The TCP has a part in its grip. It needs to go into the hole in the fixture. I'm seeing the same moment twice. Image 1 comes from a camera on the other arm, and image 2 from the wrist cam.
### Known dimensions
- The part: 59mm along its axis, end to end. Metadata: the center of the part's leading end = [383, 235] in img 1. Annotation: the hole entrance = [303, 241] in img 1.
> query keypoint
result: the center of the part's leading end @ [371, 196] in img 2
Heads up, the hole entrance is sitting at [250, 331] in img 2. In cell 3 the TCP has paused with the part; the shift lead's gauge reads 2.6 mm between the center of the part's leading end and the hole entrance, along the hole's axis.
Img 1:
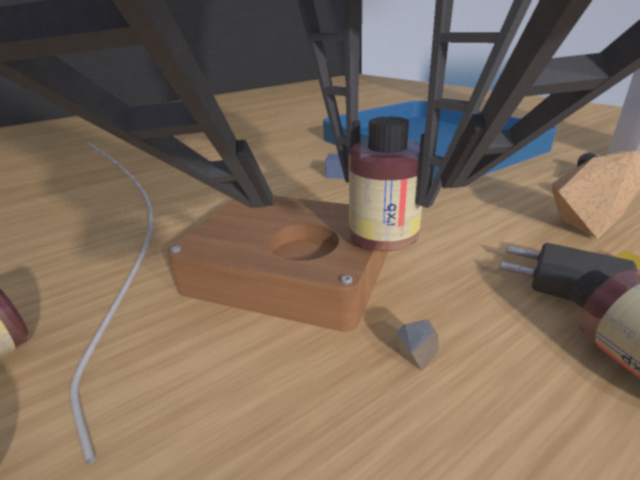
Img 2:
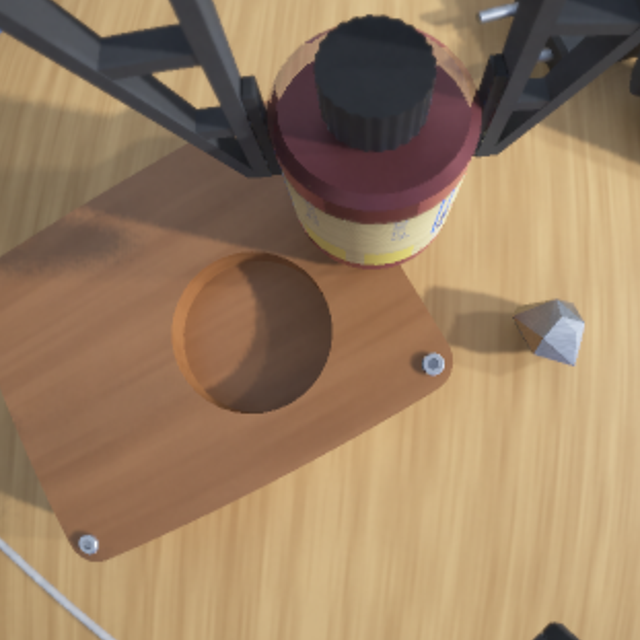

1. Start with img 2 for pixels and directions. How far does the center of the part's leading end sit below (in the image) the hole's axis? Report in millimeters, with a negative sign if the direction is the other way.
-31.3

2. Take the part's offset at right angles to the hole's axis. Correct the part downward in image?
Yes

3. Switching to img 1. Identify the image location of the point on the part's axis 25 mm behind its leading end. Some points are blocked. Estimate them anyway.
[385, 191]

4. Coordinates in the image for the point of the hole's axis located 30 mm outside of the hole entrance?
[299, 189]

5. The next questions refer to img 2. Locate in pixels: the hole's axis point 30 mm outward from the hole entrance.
[219, 313]

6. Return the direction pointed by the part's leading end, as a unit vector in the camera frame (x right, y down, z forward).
[0.07, 0.27, 0.96]

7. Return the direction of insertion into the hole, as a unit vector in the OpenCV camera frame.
[0.08, 0.27, 0.96]

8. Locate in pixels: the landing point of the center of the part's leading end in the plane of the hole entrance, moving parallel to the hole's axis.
[371, 200]

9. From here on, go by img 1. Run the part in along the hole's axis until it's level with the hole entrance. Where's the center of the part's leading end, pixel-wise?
[383, 239]

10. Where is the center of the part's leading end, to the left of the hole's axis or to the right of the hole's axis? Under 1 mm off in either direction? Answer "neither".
Right

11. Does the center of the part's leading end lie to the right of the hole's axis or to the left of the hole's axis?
Right
